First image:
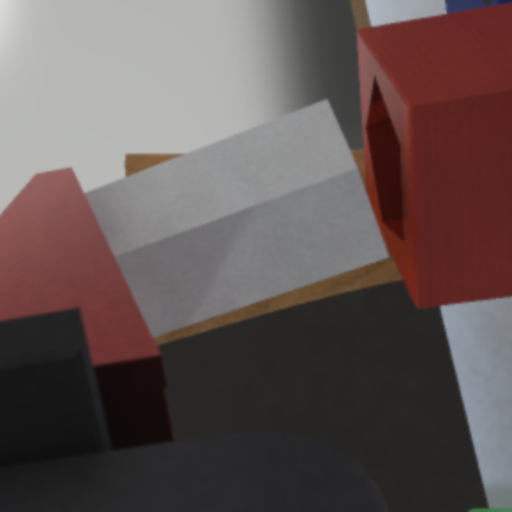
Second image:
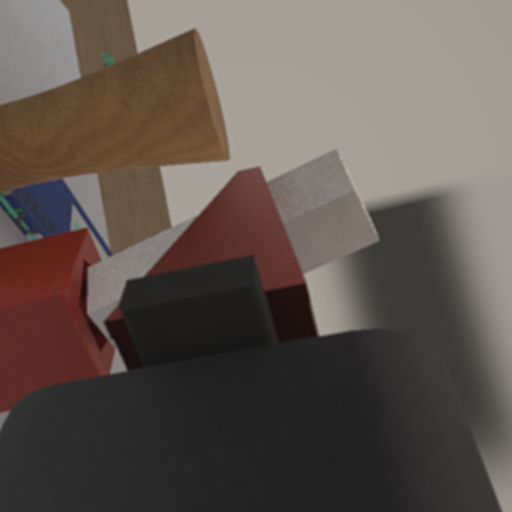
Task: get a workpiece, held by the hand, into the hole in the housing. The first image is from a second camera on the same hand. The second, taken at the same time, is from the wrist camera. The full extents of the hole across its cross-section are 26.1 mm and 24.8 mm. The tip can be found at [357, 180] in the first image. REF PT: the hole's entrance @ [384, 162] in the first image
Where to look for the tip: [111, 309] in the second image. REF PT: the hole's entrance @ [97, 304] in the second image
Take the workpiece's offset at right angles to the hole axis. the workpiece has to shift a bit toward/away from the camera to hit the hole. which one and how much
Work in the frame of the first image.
away, 4 mm
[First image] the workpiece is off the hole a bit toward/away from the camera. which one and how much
toward, 4 mm
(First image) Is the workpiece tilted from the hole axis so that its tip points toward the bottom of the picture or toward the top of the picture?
up
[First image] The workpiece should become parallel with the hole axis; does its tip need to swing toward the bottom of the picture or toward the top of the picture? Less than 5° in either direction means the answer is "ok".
down
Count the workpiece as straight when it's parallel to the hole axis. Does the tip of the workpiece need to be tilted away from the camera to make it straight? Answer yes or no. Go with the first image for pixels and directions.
yes
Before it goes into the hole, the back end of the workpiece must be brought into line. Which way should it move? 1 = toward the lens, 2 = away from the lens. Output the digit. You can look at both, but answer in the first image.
1
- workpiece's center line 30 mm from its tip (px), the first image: [173, 247]
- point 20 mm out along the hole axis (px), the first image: [254, 182]
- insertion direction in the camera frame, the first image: [0.98, -0.14, -0.15]
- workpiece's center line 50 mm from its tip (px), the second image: [274, 234]
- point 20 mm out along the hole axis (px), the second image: [165, 288]
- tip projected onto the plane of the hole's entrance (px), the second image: [94, 313]
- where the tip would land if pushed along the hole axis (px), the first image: [391, 175]
